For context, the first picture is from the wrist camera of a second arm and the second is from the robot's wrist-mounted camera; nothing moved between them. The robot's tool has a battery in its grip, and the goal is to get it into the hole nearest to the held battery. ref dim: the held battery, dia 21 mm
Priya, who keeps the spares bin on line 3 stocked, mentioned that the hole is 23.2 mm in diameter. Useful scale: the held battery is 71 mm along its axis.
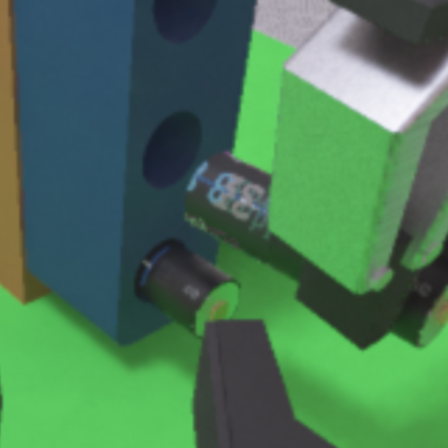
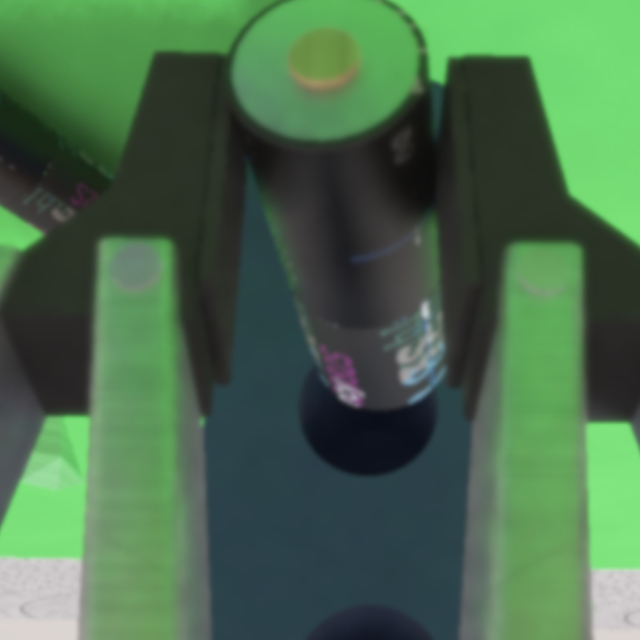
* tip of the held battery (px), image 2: [381, 344]
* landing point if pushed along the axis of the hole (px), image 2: [382, 386]
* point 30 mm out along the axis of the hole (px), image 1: [251, 194]
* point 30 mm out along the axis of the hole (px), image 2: [364, 330]
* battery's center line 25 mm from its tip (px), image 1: [283, 227]
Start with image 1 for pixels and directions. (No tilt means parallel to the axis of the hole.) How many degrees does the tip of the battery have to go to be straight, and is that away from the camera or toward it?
3.5°, away from the camera
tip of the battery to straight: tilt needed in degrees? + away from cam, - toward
+3.5°
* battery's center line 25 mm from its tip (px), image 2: [366, 268]
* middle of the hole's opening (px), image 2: [368, 406]
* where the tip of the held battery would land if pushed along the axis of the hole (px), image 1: [165, 163]
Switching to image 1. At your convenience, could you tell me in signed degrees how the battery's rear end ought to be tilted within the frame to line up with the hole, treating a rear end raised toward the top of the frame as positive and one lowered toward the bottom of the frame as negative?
-2.5°
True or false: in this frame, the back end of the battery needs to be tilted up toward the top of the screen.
False
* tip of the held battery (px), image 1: [208, 189]
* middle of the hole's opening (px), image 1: [172, 150]
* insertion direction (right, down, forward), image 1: [-0.63, -0.54, 0.56]
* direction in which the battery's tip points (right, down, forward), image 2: [0.12, 0.57, 0.81]
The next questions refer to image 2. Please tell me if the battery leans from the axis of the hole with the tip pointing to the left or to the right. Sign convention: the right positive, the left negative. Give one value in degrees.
4.3
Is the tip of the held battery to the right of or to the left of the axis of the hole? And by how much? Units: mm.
3 mm right
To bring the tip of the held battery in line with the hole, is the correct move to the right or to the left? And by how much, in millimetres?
3 mm left
